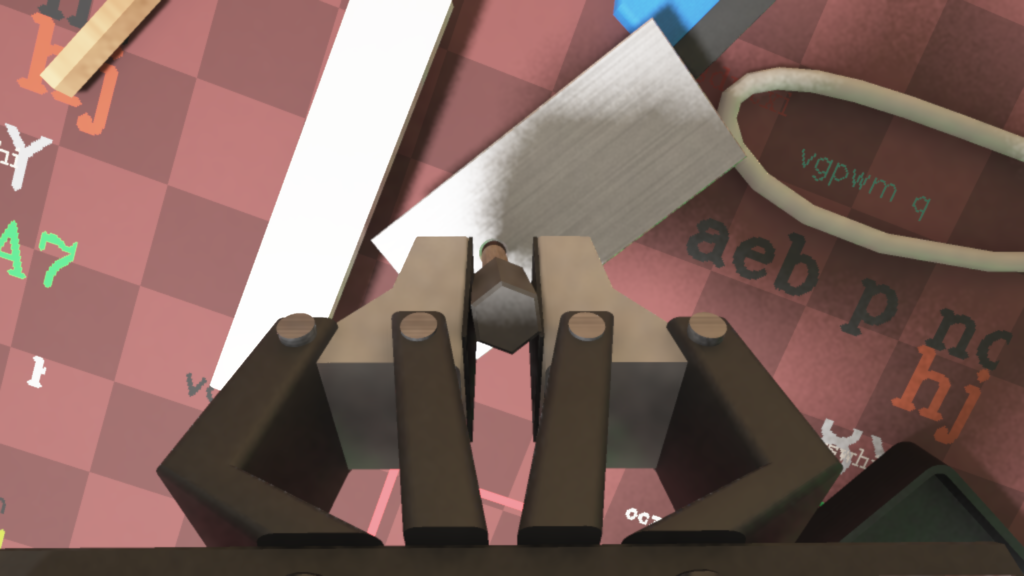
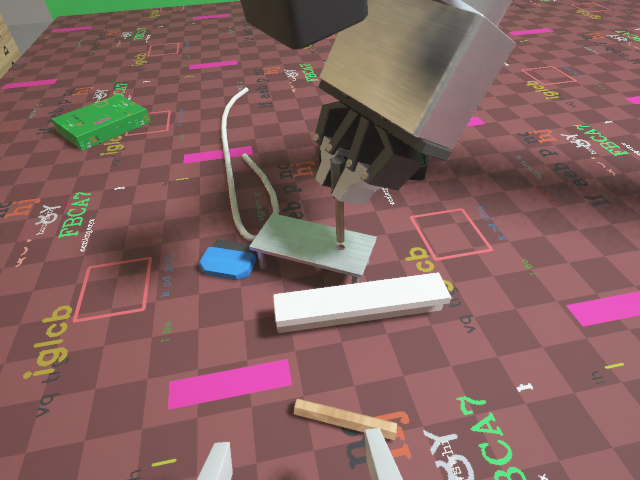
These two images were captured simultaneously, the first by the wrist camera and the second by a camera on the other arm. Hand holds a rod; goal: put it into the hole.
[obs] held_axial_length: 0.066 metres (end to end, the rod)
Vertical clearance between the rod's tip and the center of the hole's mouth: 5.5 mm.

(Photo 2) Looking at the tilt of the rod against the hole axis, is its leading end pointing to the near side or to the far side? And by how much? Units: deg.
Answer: 1 deg to the near side

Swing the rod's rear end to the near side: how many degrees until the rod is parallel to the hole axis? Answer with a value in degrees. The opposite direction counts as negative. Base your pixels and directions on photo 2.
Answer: 1

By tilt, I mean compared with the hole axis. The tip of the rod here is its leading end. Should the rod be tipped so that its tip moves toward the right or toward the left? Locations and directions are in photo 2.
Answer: Its tip should move toward the left.
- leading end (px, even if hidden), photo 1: [493, 256]
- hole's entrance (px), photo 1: [493, 253]
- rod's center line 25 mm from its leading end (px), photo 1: [497, 272]
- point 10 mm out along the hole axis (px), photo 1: [493, 259]
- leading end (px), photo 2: [340, 240]
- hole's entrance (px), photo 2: [340, 246]
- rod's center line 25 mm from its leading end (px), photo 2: [339, 212]
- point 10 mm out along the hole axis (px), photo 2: [340, 236]
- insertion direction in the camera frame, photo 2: [0.03, 0.73, 0.68]
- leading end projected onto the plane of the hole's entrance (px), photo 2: [340, 246]
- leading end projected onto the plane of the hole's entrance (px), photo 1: [494, 253]

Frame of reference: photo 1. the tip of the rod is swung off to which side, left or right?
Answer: left

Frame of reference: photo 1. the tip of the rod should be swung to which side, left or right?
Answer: right
